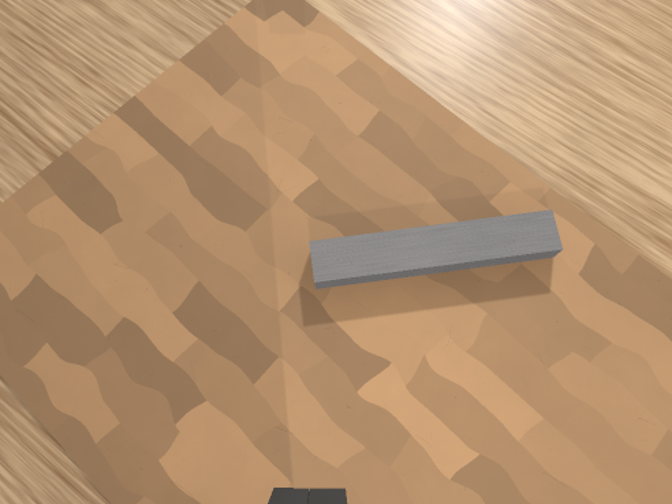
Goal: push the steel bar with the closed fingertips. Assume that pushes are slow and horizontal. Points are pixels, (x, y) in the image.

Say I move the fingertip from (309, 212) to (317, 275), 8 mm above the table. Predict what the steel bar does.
It slides, and turns counterclockwise by about 15° (seen from above).
